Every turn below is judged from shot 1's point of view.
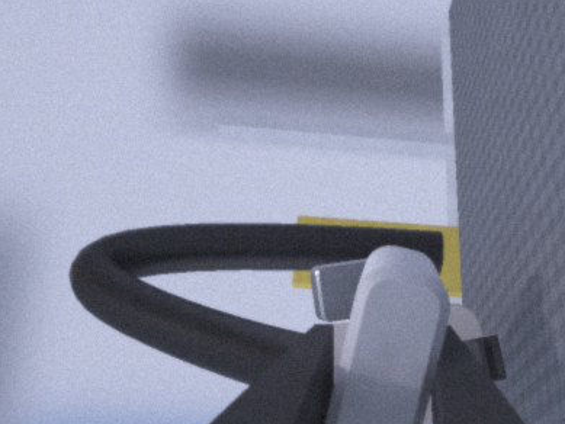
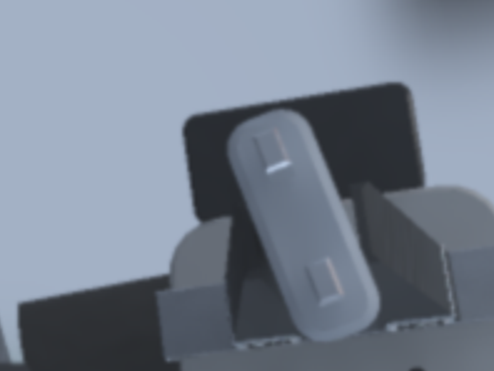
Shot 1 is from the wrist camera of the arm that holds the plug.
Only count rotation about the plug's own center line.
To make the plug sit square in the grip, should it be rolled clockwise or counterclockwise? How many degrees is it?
13° counterclockwise
